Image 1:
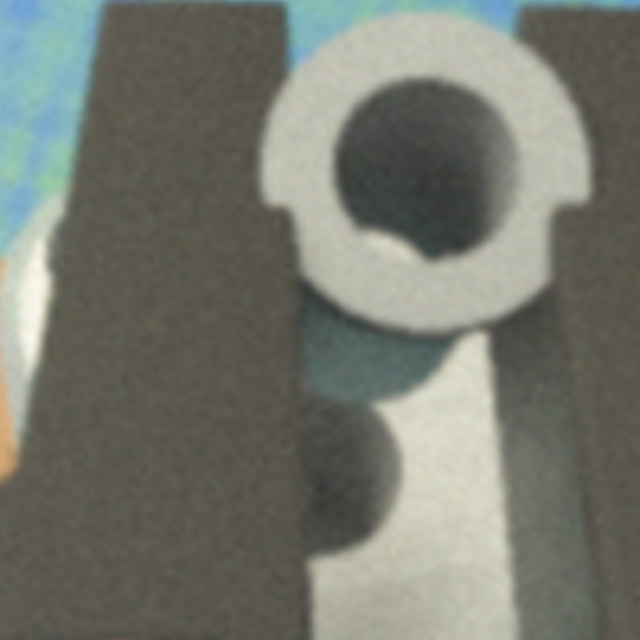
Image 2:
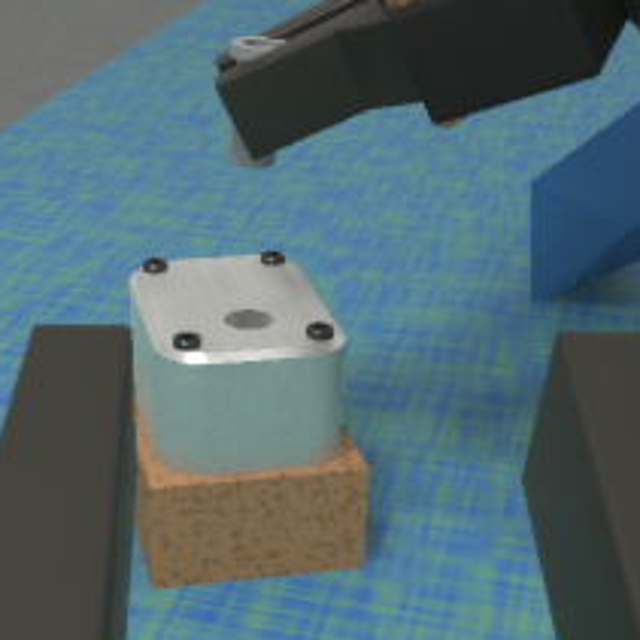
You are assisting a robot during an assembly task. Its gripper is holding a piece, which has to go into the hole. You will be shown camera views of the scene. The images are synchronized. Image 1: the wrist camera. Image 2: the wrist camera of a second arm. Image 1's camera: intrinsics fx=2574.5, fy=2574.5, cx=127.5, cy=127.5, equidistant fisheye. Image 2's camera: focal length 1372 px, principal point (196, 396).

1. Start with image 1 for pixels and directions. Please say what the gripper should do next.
Tilt the piece's back end 3.2° toward the top of the picture, pivoting on its tip. Then slide it straight in.
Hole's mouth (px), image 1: (313, 469)
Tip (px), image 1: (364, 308)
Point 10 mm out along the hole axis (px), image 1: (329, 423)
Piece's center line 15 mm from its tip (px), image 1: (409, 207)
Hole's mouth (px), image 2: (249, 319)
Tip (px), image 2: (252, 161)
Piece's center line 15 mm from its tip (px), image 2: (259, 72)
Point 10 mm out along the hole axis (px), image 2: (250, 267)
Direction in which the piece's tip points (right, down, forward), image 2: [-0.06, 0.89, 0.44]
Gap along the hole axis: 29.1 mm
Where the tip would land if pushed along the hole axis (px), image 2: (249, 319)
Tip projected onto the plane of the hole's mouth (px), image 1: (311, 469)
